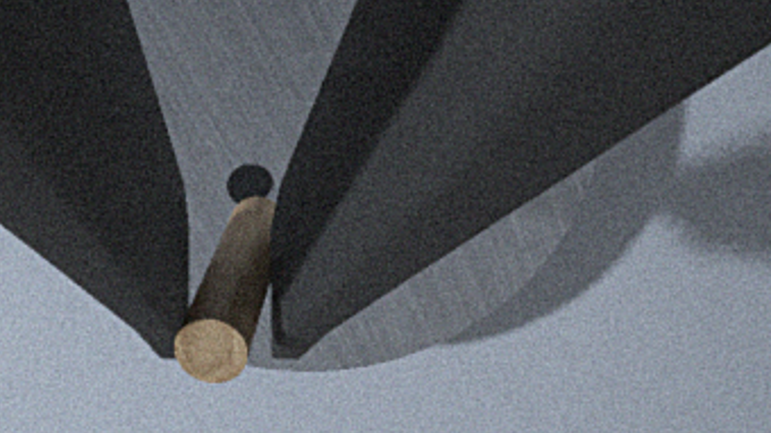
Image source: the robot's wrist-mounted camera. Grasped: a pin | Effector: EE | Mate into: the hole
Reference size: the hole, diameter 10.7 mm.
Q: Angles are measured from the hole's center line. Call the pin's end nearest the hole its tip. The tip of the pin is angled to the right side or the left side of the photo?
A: It is angled to the right side.

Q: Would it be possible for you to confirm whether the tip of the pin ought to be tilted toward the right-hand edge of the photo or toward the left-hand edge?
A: It ought to be tilted toward the left-hand edge.

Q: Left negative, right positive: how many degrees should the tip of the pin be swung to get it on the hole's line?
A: -10°

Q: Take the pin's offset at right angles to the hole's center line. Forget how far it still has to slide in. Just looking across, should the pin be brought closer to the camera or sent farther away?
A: farther away

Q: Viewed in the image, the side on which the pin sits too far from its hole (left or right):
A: Right

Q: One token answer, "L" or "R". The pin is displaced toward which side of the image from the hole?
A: R
